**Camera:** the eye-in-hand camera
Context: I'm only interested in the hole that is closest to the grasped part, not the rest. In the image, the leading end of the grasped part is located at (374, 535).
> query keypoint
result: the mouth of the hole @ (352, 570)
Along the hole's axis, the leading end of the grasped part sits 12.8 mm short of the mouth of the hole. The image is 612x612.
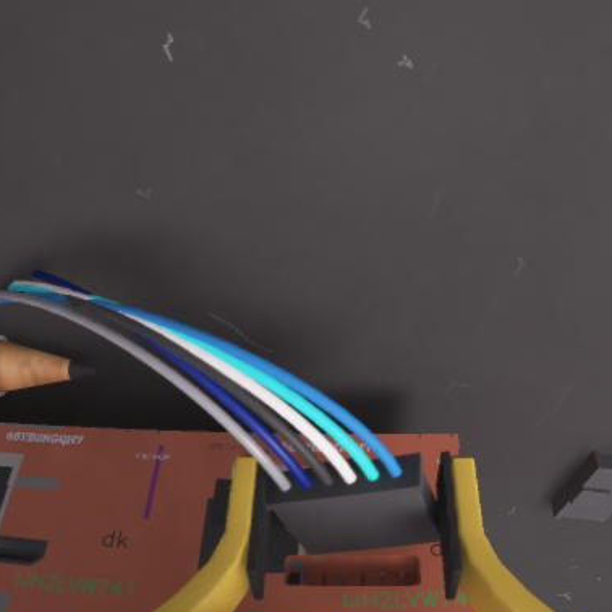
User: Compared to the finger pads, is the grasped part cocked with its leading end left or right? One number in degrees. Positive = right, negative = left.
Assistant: 19.1
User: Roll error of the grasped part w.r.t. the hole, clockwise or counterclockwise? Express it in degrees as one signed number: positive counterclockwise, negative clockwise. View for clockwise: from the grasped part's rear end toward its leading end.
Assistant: -4.3
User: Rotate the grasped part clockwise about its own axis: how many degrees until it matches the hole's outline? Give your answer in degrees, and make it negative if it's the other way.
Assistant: -4.3
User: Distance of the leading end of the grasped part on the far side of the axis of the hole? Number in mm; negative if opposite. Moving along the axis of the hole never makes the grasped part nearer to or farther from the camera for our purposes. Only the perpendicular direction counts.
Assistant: 1.5
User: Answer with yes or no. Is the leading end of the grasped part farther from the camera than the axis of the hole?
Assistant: Yes
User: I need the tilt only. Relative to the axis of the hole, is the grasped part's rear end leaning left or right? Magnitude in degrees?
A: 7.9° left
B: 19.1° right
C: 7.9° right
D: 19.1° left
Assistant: D
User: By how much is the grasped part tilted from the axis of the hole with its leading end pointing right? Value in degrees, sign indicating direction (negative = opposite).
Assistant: 19.1
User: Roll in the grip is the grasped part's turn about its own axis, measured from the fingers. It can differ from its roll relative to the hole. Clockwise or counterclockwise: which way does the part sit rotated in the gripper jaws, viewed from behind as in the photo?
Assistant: Clockwise
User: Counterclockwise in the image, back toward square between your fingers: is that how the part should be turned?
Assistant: Yes
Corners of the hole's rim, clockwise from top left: (286, 554), (419, 555), (421, 585), (284, 585)
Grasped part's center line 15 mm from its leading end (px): (349, 496)
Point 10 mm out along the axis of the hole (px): (352, 548)
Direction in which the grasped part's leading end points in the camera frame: [0.30, 0.71, 0.64]
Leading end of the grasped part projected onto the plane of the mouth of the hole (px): (373, 565)
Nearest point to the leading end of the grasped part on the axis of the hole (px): (352, 541)
